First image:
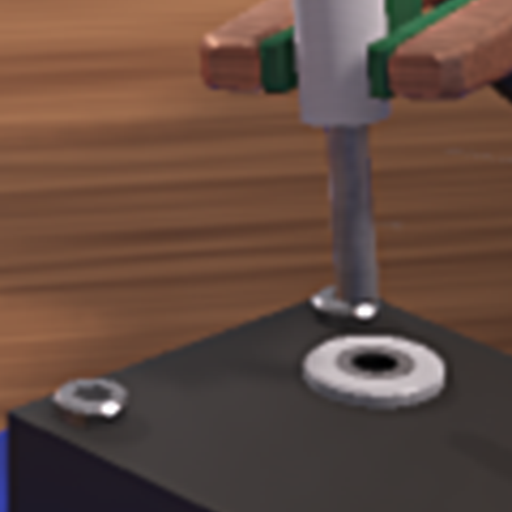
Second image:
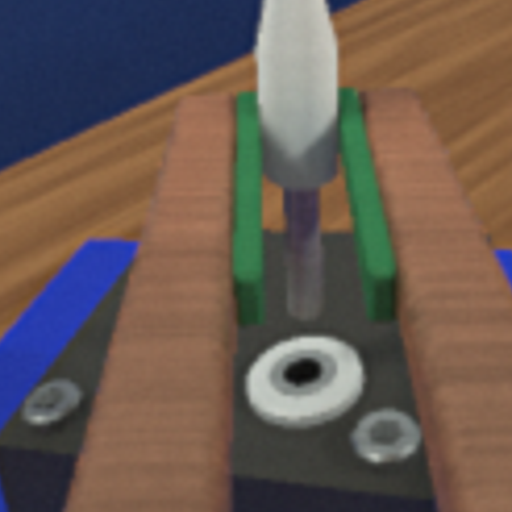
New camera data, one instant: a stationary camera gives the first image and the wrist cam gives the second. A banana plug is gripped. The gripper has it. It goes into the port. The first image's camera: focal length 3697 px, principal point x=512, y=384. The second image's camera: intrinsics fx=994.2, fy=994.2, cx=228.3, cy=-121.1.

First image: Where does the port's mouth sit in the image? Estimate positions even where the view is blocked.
x=375, y=362
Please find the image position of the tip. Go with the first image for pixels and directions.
x=357, y=302
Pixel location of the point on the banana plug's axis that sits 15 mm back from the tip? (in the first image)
x=347, y=147
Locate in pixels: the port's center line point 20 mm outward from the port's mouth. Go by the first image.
x=385, y=166
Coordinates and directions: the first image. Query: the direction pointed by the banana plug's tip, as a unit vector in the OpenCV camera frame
[0.05, 0.95, 0.31]
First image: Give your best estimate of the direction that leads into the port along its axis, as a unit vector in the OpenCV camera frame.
[-0.07, 0.91, 0.42]
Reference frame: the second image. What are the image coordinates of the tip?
x=305, y=312
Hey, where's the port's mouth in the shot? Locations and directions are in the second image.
x=303, y=372
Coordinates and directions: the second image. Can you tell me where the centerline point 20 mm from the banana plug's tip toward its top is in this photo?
x=300, y=152
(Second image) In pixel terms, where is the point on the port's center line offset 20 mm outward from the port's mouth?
x=269, y=210
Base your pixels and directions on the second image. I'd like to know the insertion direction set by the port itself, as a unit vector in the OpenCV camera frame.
[0.20, 0.97, 0.17]
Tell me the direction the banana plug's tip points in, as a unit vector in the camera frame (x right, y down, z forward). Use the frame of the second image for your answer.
[0.05, 0.97, 0.24]
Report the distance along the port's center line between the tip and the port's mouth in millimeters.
6 mm
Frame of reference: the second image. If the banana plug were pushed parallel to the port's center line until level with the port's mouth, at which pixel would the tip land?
x=316, y=362
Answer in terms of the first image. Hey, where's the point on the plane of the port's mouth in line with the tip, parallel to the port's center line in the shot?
x=354, y=364
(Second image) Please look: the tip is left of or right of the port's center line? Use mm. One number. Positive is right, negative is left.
2
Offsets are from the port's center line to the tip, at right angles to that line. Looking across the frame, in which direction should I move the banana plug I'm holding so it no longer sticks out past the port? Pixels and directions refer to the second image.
To the left.
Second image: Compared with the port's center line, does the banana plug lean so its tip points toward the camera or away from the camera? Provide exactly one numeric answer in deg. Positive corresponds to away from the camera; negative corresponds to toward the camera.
5
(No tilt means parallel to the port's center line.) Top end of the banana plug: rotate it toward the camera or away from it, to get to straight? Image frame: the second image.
Away
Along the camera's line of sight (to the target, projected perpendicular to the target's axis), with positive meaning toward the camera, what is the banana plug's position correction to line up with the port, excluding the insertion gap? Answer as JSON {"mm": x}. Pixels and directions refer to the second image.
{"mm": 1}
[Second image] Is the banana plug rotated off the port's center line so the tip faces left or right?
left
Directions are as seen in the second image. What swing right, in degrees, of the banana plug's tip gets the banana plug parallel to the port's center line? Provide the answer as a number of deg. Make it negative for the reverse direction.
8
